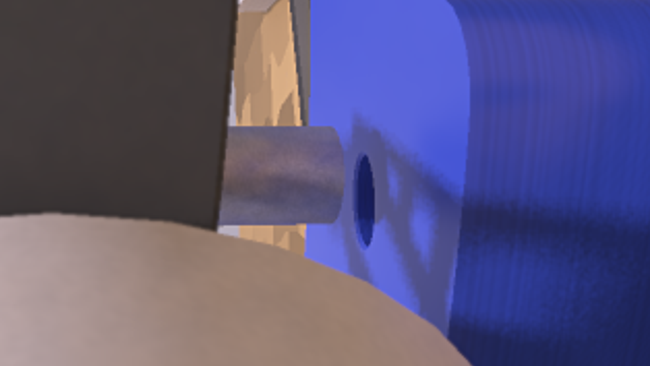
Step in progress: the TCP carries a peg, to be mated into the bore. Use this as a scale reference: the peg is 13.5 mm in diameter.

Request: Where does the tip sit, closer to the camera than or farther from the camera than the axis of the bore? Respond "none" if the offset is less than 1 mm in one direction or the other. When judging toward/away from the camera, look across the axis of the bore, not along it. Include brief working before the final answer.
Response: Tip at (329, 175), bore at (363, 200)
Gap along the axis ≈ 7.5 mm
Pushed straight in, it lands at (382, 173)
Its miss has a component of 19.6 px closer to the camera
Scale that way ≈ 1.59 px/mm
Offset = 19.6 / 1.59 = 12.3 mm
So: Closer

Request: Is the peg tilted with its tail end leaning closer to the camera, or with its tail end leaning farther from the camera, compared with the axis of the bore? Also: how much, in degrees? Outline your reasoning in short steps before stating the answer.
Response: If it were straight, the peg would be seen about 79° from end-on
It's seen about 73° from end-on
Its tail end leans 79 - 73 = 6° closer to the camera, so its tip points farther from the camera
So: Closer, 6°
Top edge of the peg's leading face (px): (329, 126)
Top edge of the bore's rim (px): (362, 154)
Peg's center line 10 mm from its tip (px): (259, 175)
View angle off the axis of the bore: 77°
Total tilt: 6°
